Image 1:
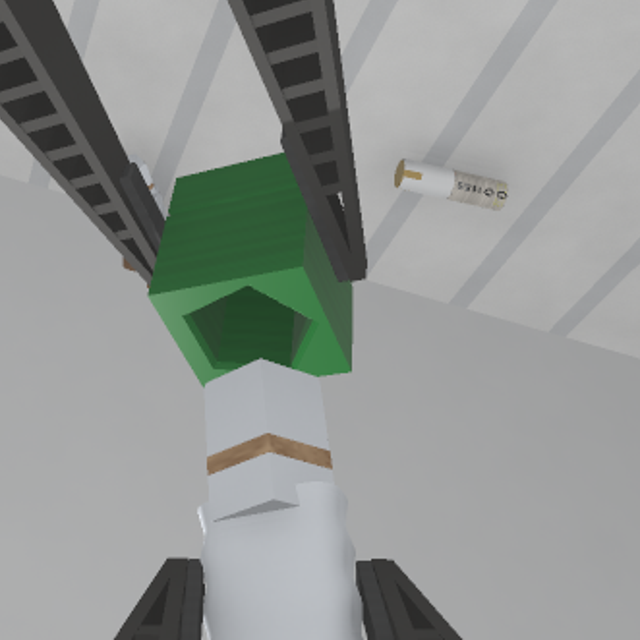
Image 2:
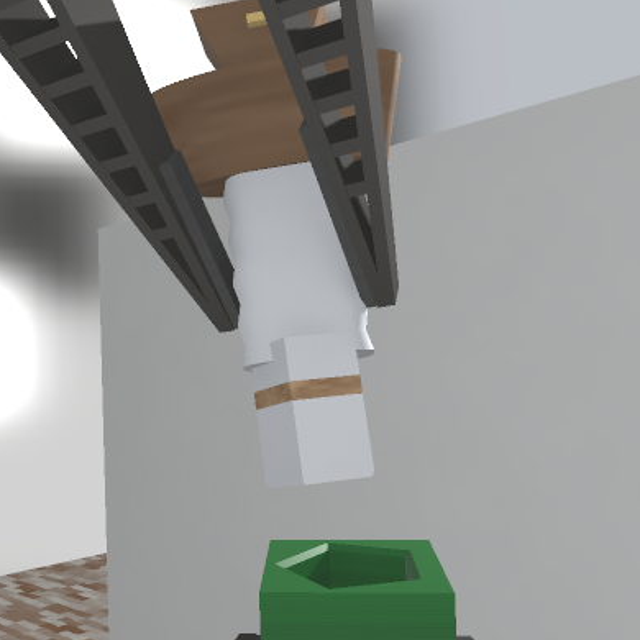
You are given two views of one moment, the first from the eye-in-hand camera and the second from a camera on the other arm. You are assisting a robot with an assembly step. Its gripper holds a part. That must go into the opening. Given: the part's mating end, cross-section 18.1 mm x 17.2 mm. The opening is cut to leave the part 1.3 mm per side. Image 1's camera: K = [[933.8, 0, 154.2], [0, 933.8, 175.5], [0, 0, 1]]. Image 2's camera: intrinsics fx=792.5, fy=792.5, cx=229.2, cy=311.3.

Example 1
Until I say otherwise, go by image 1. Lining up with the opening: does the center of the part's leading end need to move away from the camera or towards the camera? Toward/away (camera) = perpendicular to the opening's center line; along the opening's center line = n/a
away
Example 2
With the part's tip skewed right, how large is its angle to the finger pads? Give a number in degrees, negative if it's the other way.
-3
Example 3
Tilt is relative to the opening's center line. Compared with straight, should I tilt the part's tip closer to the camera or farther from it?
Farther from the camera.
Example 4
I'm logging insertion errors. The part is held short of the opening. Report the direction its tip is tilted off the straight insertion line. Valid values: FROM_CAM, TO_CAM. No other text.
TO_CAM
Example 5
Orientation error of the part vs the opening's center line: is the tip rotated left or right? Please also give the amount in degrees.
left, 10 degrees
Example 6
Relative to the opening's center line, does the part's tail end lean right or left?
right
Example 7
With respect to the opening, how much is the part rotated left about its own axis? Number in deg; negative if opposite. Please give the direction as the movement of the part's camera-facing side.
-1
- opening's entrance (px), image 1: [250, 334]
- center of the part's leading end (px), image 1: [261, 388]
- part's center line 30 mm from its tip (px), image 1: [279, 581]
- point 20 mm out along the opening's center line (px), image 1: [238, 431]
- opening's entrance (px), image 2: [351, 563]
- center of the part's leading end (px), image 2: [325, 481]
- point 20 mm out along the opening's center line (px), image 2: [347, 438]
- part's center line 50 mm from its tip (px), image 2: [284, 185]
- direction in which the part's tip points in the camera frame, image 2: [0.12, 0.97, -0.21]
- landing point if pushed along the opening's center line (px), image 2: [328, 566]
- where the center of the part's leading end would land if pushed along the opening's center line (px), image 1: [268, 325]
